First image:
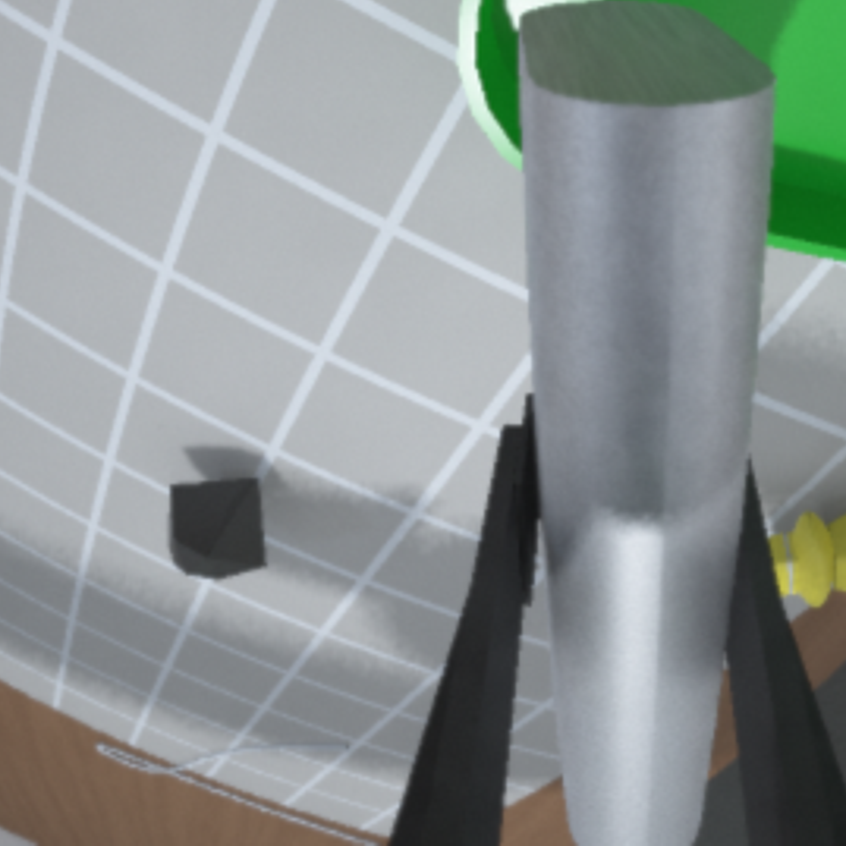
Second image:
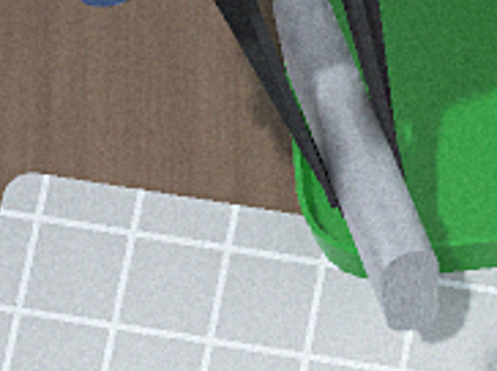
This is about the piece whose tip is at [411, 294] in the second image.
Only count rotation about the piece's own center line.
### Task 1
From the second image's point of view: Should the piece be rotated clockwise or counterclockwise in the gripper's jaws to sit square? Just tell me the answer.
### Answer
counterclockwise

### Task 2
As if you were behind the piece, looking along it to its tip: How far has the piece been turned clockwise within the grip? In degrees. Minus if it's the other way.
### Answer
-8

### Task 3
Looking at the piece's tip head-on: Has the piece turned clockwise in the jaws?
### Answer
yes

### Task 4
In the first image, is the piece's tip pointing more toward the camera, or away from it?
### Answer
away

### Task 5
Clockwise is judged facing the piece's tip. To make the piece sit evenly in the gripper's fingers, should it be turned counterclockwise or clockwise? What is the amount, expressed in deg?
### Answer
counterclockwise, 8°
